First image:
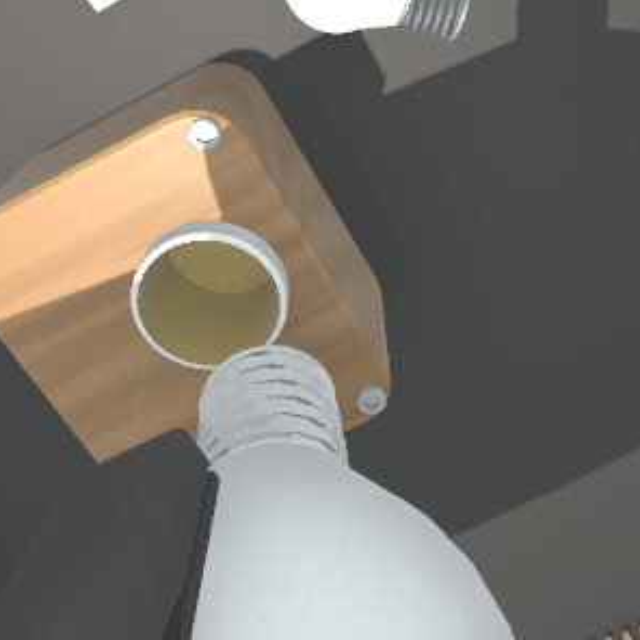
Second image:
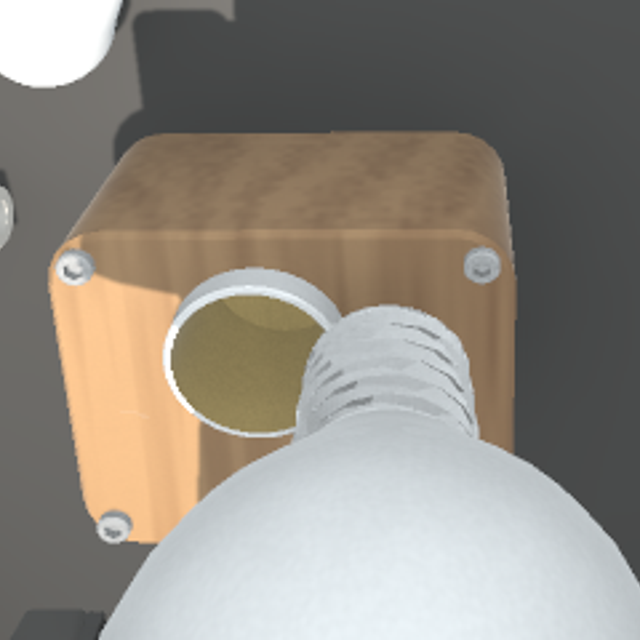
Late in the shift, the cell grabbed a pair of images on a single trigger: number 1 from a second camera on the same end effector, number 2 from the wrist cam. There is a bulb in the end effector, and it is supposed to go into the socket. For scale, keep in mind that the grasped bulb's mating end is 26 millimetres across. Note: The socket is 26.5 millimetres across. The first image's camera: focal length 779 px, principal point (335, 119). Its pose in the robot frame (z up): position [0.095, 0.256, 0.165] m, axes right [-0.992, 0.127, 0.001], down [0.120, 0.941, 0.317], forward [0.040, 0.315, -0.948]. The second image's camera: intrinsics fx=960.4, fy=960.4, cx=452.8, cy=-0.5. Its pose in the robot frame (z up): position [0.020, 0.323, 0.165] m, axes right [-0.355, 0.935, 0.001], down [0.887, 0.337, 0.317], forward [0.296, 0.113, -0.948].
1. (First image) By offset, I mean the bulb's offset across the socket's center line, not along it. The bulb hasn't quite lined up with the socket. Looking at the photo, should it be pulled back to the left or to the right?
It should be pulled back to the left.

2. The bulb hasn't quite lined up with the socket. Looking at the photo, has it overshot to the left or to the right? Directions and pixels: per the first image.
It has overshot to the right.

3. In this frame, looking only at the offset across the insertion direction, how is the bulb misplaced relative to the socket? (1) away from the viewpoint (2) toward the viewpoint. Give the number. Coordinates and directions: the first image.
1

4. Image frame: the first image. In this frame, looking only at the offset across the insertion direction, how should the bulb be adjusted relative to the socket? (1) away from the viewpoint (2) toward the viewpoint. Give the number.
2
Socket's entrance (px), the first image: (208, 304)
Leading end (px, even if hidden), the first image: (268, 399)
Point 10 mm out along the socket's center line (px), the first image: (199, 336)
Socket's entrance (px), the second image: (254, 365)
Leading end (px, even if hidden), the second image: (386, 376)
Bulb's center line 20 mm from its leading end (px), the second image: (386, 466)
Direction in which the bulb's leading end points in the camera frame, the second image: [-0.06, -0.22, 0.97]
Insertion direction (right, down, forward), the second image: [0.00, -0.32, 0.95]
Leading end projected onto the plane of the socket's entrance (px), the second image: (388, 361)
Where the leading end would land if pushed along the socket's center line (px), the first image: (269, 387)
